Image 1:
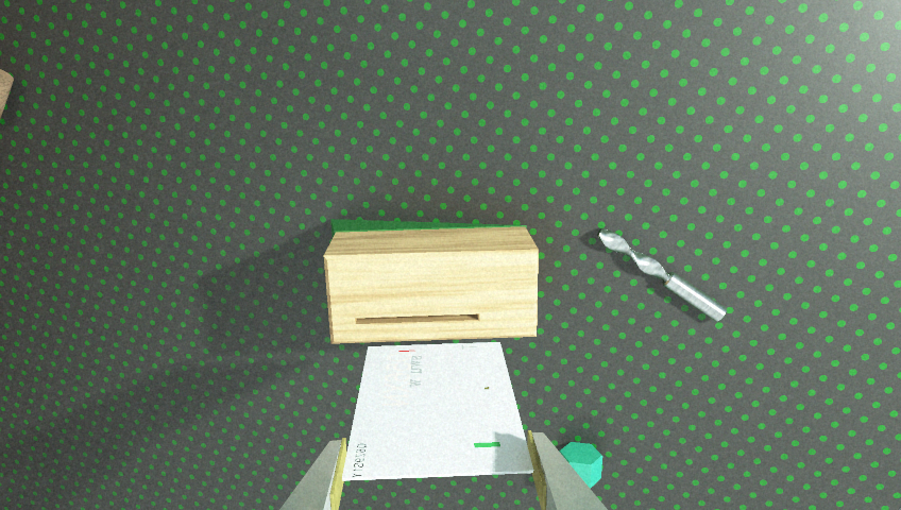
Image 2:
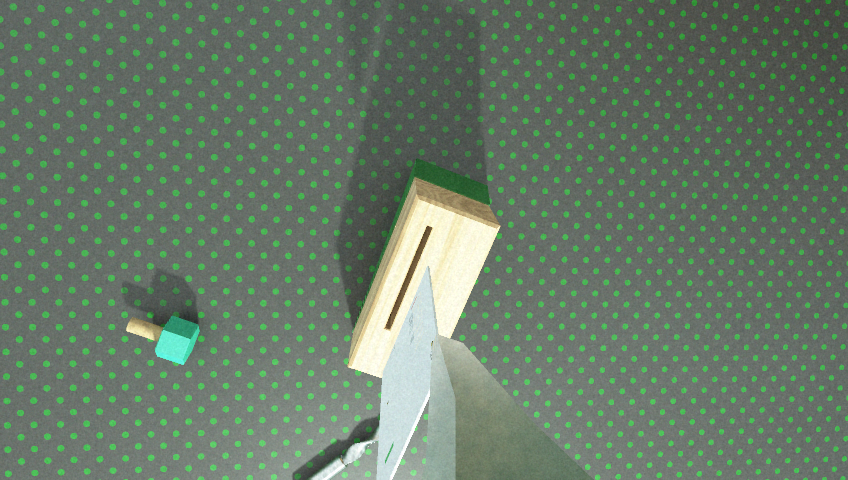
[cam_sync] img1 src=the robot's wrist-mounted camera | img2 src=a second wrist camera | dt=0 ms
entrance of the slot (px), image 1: (416,319)
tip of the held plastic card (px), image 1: (434,345)
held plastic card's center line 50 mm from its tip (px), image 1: (436,408)
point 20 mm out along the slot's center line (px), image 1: (416,338)
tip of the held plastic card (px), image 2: (405,320)
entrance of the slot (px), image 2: (408,279)
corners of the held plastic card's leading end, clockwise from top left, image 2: (426,268), (428,268), (385,370), (383,369)
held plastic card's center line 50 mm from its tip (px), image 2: (406,379)
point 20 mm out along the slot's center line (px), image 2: (408,295)
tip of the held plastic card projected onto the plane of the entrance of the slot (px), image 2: (404,293)
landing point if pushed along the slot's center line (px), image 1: (433,316)
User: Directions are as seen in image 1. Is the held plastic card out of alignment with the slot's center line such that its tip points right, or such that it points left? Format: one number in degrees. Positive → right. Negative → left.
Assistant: 0
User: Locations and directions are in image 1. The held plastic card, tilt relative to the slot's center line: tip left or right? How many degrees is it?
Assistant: 0°
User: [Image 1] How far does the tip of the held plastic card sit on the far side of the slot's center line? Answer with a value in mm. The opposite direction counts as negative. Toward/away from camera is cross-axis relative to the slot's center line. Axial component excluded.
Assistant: -1.5
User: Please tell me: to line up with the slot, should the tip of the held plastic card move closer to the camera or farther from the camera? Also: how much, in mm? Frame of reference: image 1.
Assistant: farther, 1.5 mm
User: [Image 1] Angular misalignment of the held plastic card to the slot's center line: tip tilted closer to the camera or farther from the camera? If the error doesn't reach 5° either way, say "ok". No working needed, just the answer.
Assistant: ok
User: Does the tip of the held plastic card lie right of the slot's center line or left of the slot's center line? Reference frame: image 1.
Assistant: right
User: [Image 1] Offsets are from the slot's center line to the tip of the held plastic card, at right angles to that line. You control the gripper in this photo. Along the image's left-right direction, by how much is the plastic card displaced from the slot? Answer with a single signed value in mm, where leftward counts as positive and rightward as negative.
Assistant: -7.5 mm
